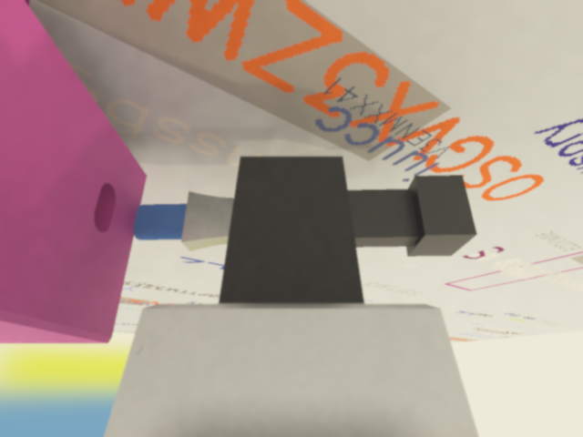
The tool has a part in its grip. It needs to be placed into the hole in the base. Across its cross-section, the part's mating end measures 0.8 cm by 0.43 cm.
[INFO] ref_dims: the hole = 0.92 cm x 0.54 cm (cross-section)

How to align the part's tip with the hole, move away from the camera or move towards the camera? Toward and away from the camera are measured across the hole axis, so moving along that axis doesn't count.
towards
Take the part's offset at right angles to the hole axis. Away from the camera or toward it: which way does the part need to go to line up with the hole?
toward
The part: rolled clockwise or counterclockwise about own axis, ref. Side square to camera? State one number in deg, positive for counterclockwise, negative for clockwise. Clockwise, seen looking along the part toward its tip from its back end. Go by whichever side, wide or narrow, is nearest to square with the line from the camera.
-25
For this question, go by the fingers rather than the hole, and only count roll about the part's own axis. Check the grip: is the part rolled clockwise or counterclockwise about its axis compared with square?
counterclockwise
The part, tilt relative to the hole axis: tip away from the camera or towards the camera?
away
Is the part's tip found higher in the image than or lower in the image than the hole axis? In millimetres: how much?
lower, 2.8 mm
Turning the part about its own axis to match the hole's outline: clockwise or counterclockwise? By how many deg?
clockwise, 1°
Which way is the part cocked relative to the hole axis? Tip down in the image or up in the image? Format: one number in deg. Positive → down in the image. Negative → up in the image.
+1
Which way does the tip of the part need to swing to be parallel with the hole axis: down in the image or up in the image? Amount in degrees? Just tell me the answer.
up, 1°
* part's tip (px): (139, 222)
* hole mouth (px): (105, 207)
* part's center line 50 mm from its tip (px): (375, 218)
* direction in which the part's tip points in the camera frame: [-1.00, 0.02, 0.04]
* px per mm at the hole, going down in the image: 5.7
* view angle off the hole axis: 61°
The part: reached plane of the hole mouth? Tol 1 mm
yes
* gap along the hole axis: 0.2 mm
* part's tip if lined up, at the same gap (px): (106, 207)
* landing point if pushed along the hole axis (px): (138, 222)
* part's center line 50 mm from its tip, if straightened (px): (373, 222)
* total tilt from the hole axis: 2°
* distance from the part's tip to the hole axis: 13.3 mm
